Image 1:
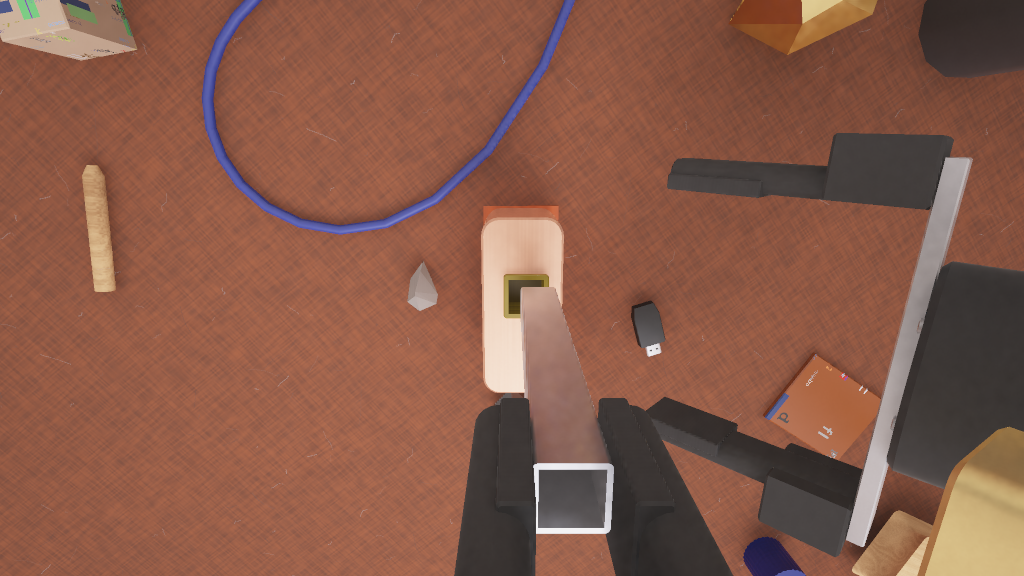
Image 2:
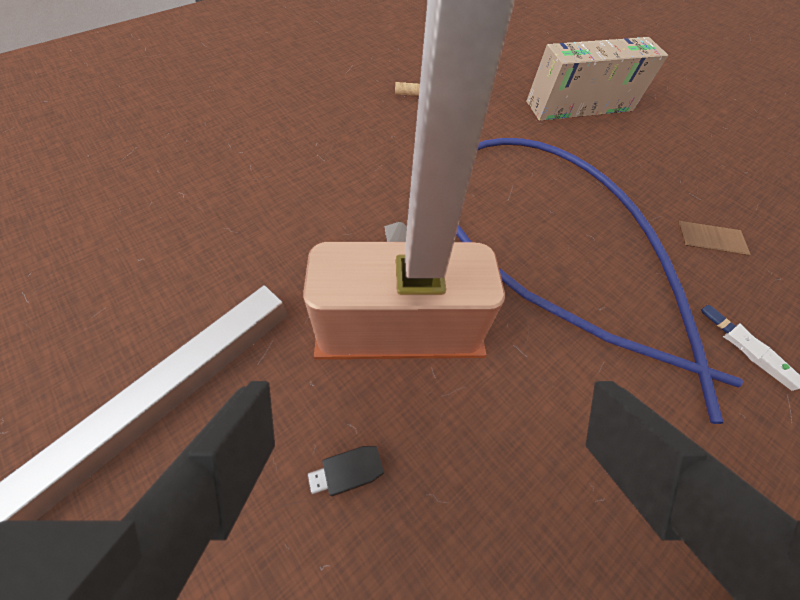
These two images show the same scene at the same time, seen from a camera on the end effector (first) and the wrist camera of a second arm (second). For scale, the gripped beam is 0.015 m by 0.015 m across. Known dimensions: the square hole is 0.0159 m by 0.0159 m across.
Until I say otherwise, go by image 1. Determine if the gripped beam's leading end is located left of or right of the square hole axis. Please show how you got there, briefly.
Tip at (538, 303), square hole at (526, 297)
Gap along the axis ≈ 11.9 mm
Pushed straight in, it lands at (536, 296)
Its miss has a component of 10.6 px right
Scale that way ≈ 2.21 px/mm
Offset = 10.6 / 2.21 = 4.8 mm
Final answer: Right

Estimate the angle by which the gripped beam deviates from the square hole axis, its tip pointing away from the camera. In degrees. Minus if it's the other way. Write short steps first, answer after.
If it were straight, the gripped beam would be seen about 16° from end-on
It's seen about 16° from end-on
Its rear end leans 16 - 16 = 0°
Final answer: 0
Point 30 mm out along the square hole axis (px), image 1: (528, 317)
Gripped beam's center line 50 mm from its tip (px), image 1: (545, 345)
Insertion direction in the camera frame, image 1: [0.00, -0.25, 0.97]
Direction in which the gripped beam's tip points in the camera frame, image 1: [0.00, -0.25, 0.97]
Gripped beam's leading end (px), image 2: (424, 262)
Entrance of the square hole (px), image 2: (420, 272)
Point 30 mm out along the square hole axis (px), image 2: (428, 219)
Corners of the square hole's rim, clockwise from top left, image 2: (401, 257), (437, 257), (441, 287), (402, 287)
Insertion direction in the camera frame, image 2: [-0.04, 0.55, 0.83]
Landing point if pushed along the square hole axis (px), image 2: (421, 281)
